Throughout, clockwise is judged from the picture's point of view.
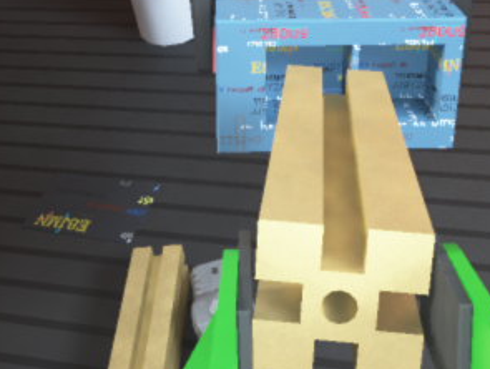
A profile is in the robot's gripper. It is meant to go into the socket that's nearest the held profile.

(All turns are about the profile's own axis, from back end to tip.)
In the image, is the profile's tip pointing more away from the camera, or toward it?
away

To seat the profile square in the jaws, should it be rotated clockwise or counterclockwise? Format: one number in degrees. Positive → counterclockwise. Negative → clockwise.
5
